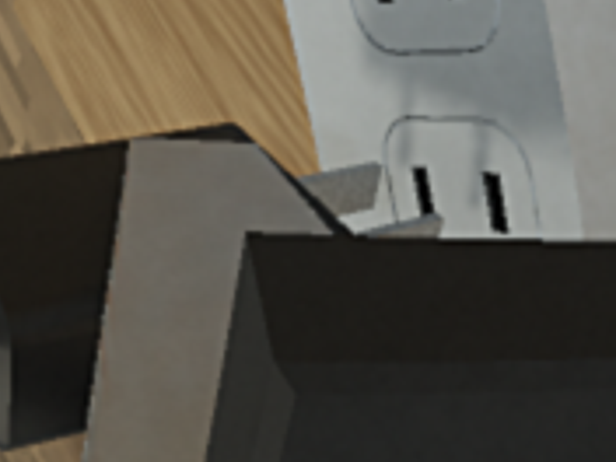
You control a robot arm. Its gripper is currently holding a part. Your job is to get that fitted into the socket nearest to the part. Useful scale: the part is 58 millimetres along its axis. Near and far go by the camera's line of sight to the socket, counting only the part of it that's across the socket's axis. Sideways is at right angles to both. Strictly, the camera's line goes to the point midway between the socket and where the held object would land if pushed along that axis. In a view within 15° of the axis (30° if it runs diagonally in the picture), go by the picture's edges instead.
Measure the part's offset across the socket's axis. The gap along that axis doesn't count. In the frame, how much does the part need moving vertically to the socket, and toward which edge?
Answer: 1.6 mm, toward the bottom edge
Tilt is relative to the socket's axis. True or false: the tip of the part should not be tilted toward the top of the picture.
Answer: False
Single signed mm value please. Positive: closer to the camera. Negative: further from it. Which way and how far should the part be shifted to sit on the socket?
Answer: 4.0
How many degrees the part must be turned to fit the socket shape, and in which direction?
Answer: 25° counterclockwise
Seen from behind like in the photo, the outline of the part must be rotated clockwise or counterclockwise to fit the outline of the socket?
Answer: counterclockwise
